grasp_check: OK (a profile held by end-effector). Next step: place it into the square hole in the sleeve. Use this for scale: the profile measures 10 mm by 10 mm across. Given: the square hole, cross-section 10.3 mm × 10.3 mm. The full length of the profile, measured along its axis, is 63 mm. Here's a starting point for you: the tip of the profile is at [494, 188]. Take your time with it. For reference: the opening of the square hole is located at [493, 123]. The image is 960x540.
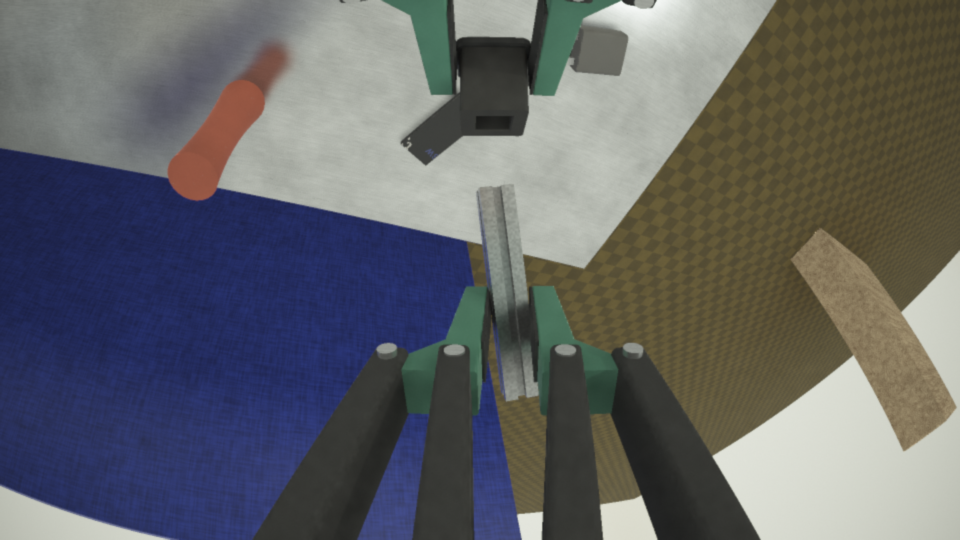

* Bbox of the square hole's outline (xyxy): [475, 116, 512, 130]
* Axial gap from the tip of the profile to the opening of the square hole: 18 mm
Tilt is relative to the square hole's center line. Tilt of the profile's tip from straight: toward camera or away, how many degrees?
Toward, 8°
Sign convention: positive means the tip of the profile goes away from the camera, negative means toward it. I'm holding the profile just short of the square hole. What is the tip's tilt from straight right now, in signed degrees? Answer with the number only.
-8
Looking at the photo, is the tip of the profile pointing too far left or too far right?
It's pointing too far left.
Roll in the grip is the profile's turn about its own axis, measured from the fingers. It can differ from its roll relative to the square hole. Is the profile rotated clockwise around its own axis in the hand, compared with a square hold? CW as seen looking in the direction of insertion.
Yes
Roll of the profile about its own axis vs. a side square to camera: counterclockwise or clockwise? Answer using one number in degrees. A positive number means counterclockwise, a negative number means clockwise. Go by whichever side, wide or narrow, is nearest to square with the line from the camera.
-9
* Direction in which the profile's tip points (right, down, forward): [-0.13, -0.99, -0.07]
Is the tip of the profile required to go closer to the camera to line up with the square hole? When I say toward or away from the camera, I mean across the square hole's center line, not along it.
Yes
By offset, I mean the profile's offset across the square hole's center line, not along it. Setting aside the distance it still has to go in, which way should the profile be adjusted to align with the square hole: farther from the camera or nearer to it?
Nearer
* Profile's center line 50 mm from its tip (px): [514, 353]
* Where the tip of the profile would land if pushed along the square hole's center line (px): [493, 132]
